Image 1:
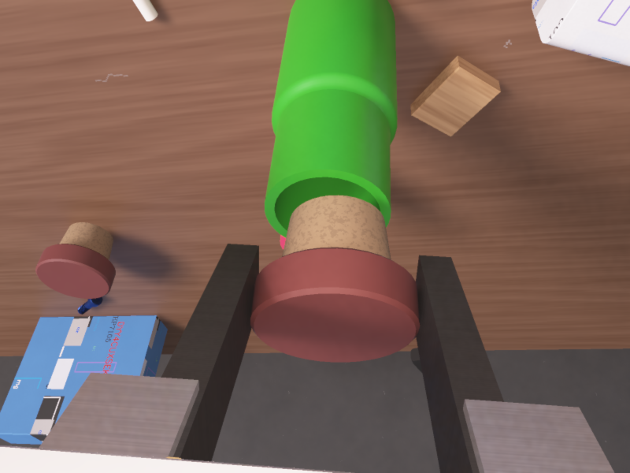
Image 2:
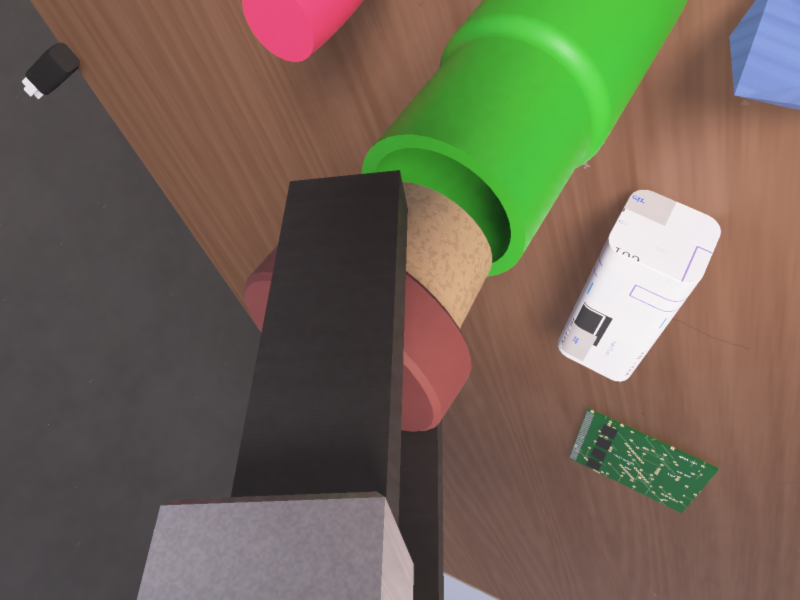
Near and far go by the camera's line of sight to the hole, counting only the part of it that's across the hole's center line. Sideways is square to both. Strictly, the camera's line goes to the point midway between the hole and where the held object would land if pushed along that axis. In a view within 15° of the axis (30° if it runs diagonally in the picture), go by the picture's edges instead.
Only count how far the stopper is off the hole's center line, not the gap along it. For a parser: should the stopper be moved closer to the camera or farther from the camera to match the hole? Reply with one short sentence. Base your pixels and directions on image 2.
It should be moved closer to the camera.
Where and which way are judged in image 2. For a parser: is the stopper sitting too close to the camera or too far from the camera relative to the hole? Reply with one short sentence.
It is too far from the camera.
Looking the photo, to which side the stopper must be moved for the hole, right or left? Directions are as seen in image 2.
Left
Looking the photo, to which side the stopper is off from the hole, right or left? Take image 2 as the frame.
Right
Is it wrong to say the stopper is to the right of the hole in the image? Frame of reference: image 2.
No
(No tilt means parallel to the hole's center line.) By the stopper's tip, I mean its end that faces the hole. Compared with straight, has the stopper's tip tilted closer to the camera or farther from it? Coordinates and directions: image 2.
Closer to the camera.
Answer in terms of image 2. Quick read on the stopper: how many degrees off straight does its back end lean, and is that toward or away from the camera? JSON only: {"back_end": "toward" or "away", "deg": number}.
{"back_end": "away", "deg": 3}
